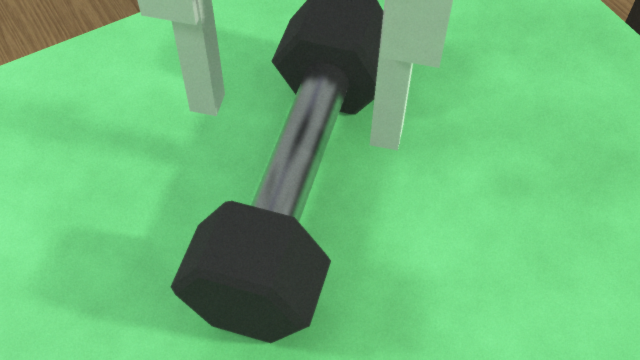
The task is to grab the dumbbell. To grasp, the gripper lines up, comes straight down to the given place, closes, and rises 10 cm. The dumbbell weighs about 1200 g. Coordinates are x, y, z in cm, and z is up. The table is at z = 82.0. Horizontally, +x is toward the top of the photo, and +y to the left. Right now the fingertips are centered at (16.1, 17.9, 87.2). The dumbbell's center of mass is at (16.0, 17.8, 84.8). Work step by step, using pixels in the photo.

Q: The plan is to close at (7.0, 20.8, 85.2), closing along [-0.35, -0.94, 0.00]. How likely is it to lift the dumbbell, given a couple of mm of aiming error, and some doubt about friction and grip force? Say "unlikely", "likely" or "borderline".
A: Open fingertips: (146, 288) and (304, 344)
Their height above the table: 3.2 cm
Way in: clear.
The fingers overlap it by 2.3 cm from their tips.
They meet a corner or a slope.
That's too steep for friction to hold.
Answer: unlikely
